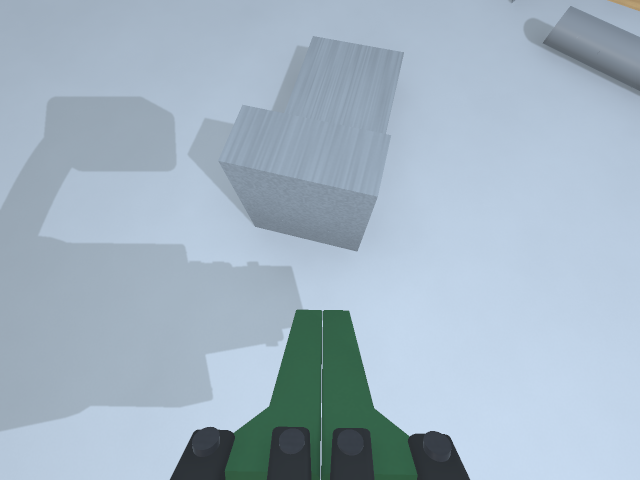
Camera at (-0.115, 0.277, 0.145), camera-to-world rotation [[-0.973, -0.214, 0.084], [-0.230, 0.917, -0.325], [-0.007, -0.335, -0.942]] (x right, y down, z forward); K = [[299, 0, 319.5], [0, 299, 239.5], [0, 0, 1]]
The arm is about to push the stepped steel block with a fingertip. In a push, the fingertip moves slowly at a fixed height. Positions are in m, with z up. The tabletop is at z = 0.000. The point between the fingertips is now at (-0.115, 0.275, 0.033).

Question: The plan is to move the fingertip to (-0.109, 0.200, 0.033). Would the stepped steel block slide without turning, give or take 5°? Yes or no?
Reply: No

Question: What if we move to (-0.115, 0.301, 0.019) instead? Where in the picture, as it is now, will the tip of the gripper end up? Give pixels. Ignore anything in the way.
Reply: (305, 414)

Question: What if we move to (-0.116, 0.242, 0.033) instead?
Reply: (344, 254)

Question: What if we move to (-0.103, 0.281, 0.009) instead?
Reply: (291, 348)
